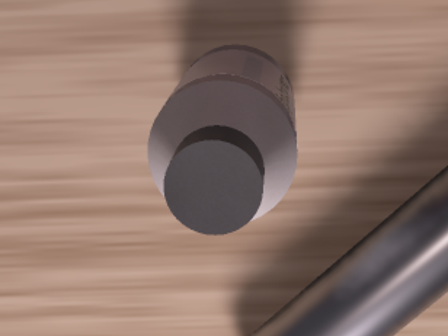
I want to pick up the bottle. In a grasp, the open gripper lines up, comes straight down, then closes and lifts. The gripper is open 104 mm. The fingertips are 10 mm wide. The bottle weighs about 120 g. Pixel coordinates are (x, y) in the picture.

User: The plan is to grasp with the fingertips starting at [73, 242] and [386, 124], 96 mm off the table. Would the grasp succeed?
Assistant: Yes
